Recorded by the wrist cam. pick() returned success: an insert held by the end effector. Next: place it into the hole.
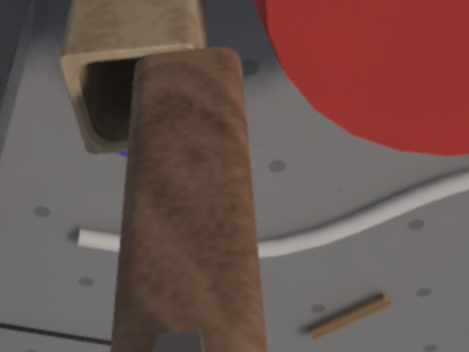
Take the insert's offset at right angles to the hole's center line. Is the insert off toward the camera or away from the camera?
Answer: toward the camera
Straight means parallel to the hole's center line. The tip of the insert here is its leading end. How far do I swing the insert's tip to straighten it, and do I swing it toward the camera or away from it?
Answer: 3°, toward the camera
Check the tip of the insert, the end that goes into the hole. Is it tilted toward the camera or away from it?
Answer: Away from it
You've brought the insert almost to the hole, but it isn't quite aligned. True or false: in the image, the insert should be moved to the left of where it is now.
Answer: True
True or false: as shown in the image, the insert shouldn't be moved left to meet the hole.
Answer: False
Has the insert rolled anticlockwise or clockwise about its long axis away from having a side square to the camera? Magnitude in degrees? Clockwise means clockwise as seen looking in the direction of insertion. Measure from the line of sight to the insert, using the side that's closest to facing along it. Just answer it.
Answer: Anticlockwise, 7°
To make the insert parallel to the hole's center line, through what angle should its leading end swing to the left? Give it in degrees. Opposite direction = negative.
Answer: 0
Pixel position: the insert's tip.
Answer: (191, 93)
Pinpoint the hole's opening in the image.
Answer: (136, 104)
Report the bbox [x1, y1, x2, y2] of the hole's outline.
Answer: [73, 56, 195, 146]
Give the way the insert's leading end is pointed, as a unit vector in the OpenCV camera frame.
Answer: [-0.01, -0.68, 0.73]
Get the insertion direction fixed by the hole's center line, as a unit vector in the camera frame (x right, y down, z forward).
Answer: [0.00, -0.71, 0.70]
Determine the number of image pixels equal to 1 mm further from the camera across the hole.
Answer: 4.1
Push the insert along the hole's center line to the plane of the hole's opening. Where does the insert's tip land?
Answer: (191, 91)
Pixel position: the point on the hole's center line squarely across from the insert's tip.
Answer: (136, 106)
